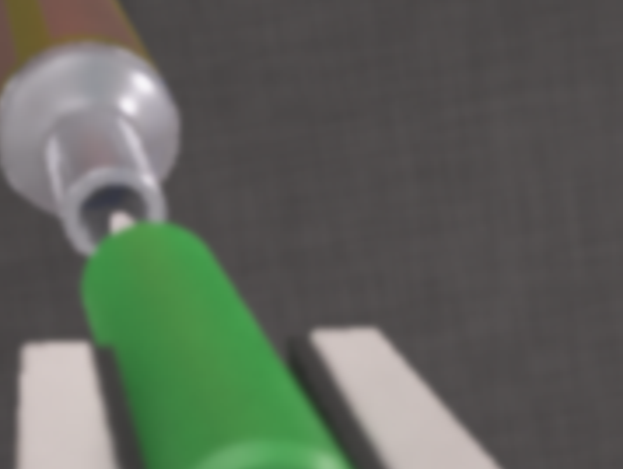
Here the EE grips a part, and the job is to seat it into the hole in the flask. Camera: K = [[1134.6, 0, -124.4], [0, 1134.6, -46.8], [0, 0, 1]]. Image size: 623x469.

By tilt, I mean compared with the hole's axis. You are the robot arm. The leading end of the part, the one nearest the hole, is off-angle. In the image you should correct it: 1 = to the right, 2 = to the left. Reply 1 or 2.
1

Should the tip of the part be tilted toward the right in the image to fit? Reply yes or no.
yes

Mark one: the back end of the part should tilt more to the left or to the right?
left

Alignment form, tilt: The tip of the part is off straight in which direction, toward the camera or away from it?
The tip is off straight by 7° away from the camera.

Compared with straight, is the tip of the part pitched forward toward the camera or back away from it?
The tip is pitched back away from the camera.

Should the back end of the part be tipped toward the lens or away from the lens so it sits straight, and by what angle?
Away from the lens, 7°

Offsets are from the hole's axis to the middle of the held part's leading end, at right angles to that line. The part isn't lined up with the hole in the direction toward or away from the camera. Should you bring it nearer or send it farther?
Farther

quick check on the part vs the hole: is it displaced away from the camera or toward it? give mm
toward the camera, 4.0 mm
